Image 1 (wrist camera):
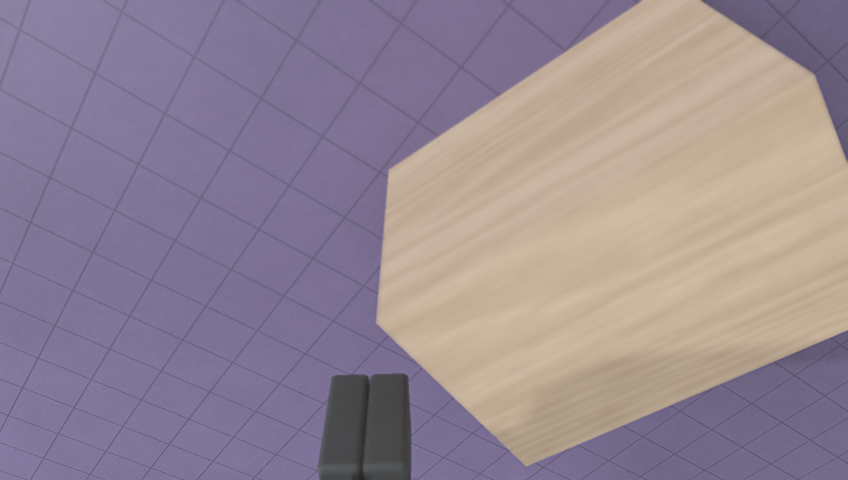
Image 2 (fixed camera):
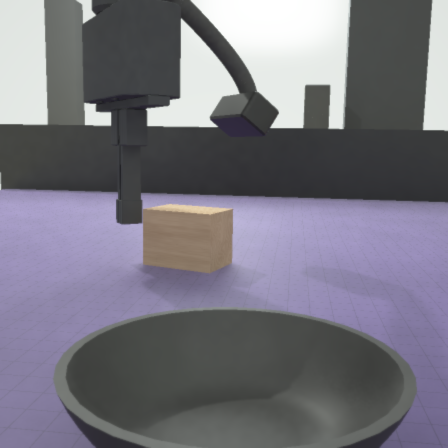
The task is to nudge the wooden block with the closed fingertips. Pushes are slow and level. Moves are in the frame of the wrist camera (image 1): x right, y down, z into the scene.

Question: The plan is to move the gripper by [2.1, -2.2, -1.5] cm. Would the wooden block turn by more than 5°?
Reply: Yes.
